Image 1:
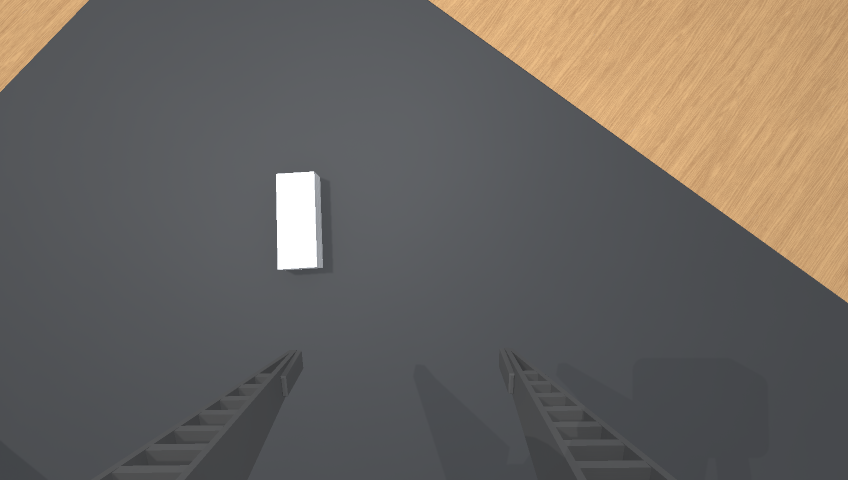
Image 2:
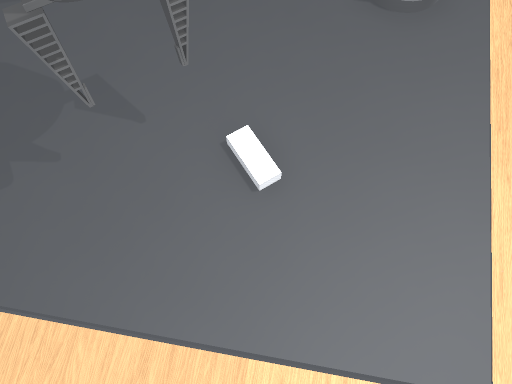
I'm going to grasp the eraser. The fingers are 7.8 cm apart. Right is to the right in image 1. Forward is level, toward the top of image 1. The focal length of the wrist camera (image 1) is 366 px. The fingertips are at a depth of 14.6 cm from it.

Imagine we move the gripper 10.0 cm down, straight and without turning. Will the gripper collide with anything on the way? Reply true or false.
true

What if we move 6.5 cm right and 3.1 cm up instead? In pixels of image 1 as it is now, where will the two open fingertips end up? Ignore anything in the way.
(477, 380) and (727, 377)

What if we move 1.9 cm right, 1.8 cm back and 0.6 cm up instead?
(347, 412) and (554, 409)

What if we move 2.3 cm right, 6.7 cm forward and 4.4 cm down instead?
(377, 214) and (522, 212)

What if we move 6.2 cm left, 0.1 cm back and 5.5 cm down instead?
(223, 338) and (365, 337)

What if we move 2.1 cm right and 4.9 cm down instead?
(373, 339) and (520, 338)

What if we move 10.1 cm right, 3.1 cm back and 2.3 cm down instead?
(541, 419) and (715, 417)

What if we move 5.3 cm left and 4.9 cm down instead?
(232, 339) and (379, 338)
